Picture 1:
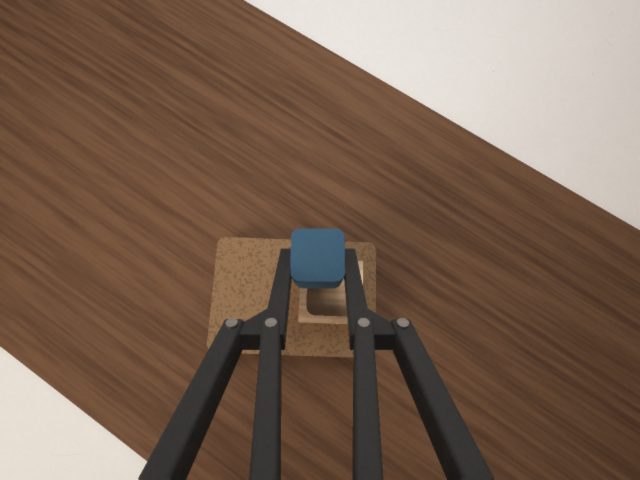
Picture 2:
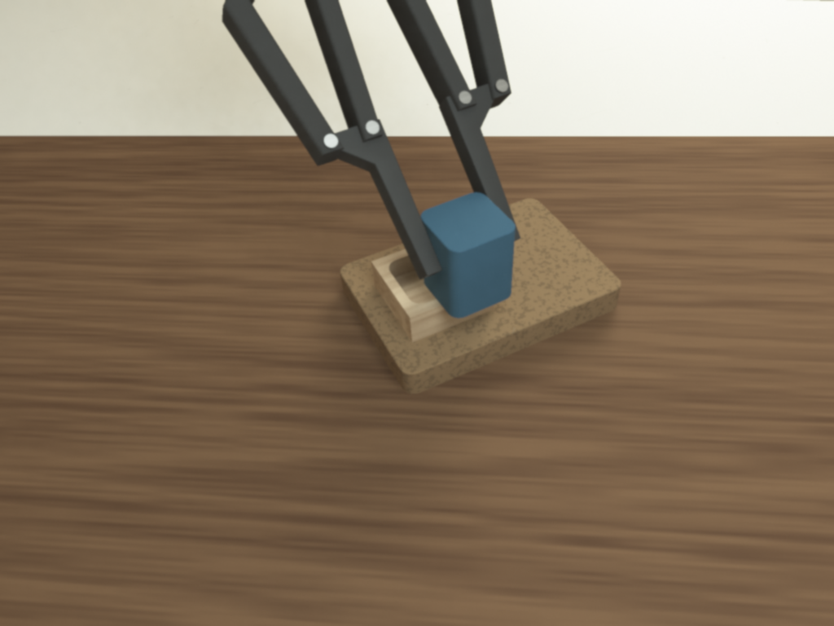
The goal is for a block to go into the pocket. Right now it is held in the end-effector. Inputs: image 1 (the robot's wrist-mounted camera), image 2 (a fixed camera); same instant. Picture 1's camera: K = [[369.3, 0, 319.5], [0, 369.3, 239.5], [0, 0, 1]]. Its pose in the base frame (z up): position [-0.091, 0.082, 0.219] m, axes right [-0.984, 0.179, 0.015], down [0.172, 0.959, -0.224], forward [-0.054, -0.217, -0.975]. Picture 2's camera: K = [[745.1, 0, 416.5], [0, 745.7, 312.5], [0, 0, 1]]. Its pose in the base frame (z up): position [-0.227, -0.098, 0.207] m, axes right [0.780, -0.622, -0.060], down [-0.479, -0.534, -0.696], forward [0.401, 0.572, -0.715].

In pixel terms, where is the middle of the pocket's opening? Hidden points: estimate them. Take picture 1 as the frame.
(331, 291)
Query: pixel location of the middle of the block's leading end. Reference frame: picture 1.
(318, 265)
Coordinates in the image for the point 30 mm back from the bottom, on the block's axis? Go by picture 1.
(317, 255)
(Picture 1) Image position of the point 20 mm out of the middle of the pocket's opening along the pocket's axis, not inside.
(333, 287)
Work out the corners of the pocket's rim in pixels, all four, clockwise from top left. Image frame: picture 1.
(308, 265), (356, 267), (355, 316), (305, 315)
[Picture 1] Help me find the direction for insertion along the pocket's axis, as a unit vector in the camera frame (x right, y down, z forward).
[-0.01, 0.22, 0.97]
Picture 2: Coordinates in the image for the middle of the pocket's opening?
(431, 272)
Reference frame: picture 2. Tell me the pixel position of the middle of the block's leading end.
(467, 287)
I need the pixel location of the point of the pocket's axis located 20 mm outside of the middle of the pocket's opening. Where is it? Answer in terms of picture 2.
(428, 231)
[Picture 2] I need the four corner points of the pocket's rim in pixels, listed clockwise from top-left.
(384, 264), (446, 241), (479, 281), (414, 307)
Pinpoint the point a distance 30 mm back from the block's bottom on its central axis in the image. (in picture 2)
(467, 222)
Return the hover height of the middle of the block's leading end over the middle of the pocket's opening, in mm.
0.3 mm
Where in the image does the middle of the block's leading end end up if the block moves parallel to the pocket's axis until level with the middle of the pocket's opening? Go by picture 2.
(467, 288)
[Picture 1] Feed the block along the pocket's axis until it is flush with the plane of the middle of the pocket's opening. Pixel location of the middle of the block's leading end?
(318, 265)
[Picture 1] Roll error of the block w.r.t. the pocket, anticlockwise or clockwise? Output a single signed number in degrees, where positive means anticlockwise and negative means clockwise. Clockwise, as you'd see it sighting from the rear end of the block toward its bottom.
2
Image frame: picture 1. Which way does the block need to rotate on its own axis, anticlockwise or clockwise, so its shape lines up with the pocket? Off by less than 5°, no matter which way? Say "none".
none
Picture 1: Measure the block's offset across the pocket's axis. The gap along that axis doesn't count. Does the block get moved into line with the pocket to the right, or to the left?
right
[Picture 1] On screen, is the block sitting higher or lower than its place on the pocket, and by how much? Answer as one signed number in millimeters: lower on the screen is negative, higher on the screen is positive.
+14.1 mm
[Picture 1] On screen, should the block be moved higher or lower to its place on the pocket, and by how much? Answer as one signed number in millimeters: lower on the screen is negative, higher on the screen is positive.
-14.1 mm
